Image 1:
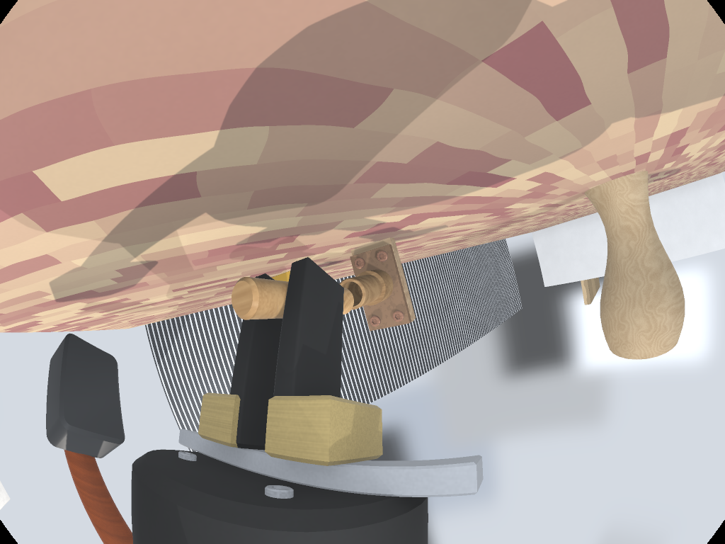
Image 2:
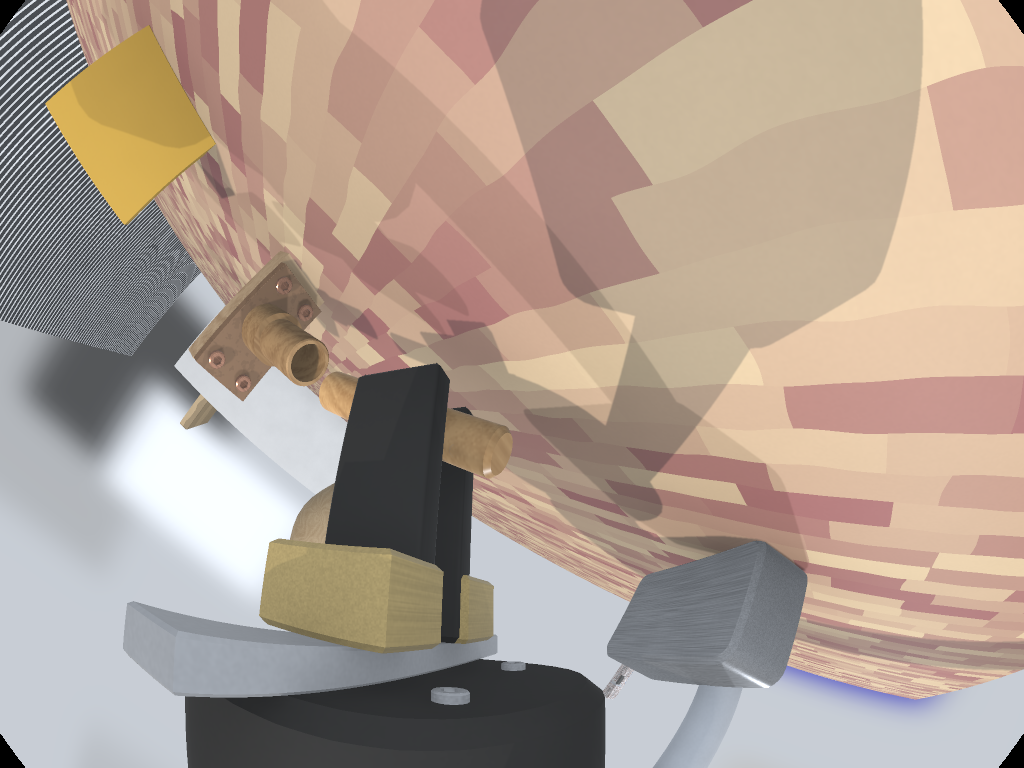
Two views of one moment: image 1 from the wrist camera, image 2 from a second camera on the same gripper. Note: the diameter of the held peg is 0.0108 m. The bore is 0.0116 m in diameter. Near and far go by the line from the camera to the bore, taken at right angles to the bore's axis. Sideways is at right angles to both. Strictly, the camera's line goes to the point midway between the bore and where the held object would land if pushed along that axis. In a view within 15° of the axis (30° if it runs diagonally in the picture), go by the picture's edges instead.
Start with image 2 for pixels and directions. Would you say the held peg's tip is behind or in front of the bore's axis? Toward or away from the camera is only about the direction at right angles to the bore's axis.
Behind
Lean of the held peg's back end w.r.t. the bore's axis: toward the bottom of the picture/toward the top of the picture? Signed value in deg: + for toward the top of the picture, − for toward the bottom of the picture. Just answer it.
10
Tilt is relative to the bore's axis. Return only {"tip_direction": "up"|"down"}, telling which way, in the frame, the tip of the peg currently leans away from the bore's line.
{"tip_direction": "down"}
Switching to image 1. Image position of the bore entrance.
x=350, y=294
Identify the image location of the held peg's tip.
x=343, y=301
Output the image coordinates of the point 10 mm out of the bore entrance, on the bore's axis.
x=340, y=297
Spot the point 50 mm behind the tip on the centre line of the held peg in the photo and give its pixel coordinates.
x=246, y=298
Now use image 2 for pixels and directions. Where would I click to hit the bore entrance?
x=308, y=363
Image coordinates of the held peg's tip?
x=332, y=390
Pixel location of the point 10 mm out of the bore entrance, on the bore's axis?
x=324, y=375
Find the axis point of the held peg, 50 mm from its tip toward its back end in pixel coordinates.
x=494, y=451
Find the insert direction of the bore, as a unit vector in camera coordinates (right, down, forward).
[-0.80, -0.37, 0.47]
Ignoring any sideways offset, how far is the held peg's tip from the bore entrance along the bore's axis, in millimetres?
13.5 mm
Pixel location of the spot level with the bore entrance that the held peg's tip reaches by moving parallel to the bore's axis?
x=310, y=372
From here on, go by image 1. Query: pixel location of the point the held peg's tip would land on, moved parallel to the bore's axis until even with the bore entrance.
x=356, y=296
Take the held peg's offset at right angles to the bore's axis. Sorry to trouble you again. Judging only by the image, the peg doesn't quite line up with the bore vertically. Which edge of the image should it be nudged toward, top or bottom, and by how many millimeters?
Top, 1.9 mm
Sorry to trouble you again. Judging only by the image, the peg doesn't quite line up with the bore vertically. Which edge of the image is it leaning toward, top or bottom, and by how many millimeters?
Bottom, 1.9 mm
